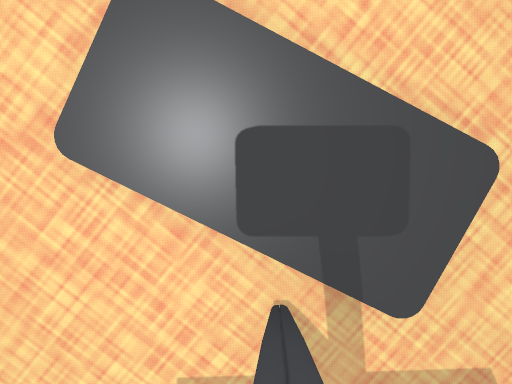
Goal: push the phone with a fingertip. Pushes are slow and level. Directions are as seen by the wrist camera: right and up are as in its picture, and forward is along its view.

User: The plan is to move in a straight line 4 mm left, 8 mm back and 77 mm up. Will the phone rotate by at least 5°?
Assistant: No.

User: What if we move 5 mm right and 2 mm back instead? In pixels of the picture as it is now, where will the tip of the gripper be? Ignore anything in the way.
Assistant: (292, 309)

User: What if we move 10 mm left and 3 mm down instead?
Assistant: (255, 315)
